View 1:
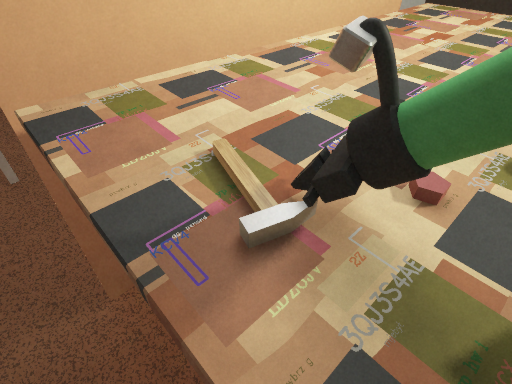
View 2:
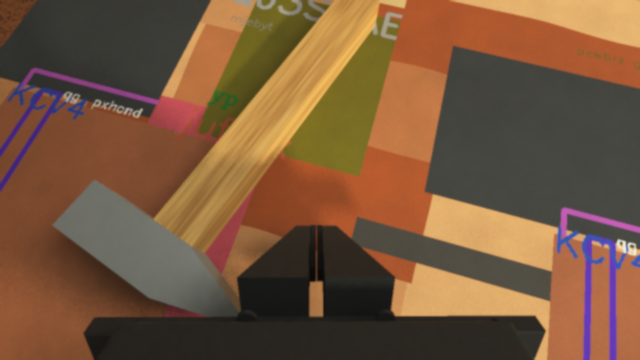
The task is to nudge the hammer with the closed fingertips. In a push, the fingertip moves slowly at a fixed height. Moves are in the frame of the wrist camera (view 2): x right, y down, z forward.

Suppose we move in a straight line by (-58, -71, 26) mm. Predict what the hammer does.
It slides, and turns counterclockwise by about 45° (seen from above).
